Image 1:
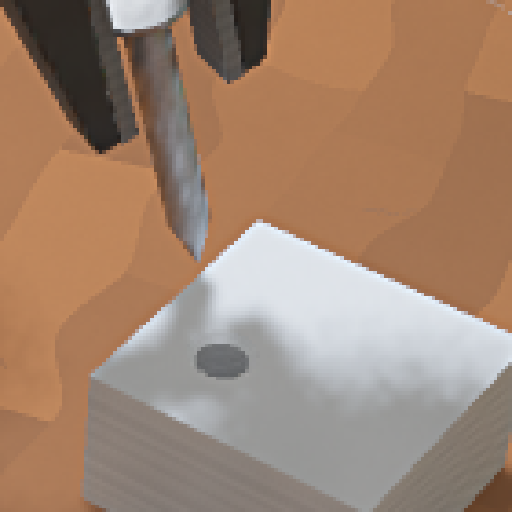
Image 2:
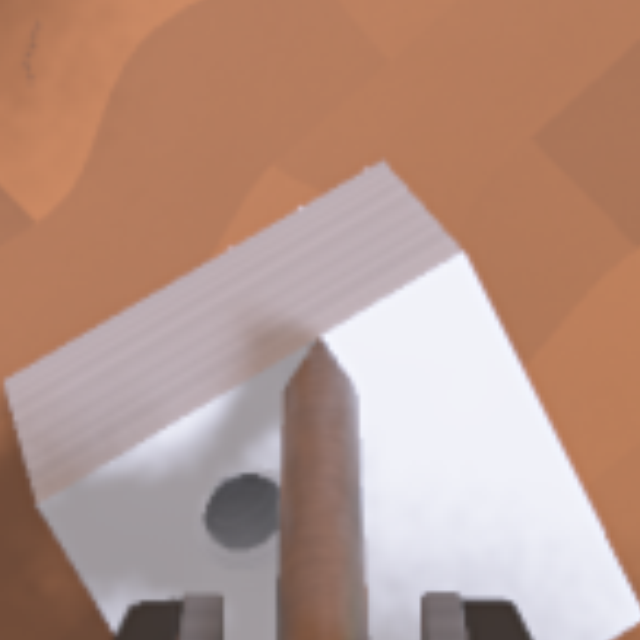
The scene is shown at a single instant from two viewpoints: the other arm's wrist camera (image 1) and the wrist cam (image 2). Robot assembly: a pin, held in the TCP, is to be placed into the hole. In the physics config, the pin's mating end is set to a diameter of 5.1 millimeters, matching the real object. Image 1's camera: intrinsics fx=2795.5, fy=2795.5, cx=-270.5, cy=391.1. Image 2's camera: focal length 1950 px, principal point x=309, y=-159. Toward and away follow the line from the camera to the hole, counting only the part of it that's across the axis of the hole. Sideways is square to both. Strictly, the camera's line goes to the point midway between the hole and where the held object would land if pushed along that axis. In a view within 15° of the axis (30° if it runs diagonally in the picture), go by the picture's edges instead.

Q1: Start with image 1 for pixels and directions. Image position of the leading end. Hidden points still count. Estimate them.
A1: x=197, y=259
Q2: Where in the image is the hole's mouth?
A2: x=222, y=354
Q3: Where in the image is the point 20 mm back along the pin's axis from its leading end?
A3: x=172, y=144
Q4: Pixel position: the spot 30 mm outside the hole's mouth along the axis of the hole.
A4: x=244, y=142
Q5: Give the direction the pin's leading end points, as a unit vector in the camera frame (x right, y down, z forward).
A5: [0.27, 0.60, 0.75]
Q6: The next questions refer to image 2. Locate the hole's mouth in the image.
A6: x=248, y=519
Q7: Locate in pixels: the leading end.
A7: x=320, y=343
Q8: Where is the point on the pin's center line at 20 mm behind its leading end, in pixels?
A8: x=321, y=505
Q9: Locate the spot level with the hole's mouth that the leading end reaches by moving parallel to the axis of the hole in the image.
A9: x=313, y=332
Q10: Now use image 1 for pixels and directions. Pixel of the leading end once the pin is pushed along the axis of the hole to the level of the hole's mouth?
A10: x=196, y=271
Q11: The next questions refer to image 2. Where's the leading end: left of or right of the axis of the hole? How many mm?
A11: 10.4 mm right
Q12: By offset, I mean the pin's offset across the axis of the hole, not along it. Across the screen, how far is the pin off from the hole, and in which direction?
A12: 10.4 mm to the right
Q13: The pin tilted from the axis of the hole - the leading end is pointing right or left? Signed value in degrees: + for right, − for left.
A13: +15
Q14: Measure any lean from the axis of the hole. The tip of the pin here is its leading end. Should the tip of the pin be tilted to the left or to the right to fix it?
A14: The tip should be tilted to the left.
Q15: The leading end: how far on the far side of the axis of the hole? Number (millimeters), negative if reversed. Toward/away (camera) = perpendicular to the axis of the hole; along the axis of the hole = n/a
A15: -10.5
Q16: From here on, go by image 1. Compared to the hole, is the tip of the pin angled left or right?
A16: Right.
